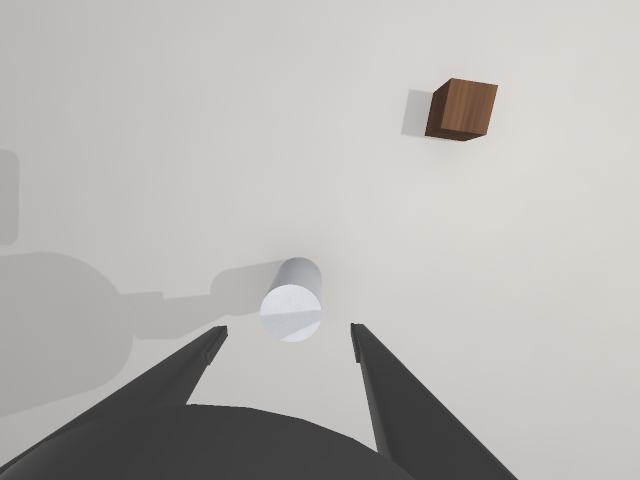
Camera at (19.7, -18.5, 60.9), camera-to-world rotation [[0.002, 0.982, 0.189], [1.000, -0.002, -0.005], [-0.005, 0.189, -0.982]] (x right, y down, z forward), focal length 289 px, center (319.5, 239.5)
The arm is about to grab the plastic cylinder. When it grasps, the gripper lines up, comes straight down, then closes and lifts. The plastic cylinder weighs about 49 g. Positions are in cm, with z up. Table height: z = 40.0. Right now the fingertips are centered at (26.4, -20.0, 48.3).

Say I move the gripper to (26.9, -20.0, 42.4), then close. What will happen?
It's held firmly, and lifts cleanly.

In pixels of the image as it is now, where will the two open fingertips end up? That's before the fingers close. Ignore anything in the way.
(256, 293) and (342, 291)

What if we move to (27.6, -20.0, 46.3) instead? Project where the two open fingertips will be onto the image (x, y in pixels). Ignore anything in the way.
(240, 332) and (346, 330)

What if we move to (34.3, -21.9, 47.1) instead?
(209, 447) and (312, 446)

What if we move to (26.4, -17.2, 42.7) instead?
(297, 288) and (384, 286)
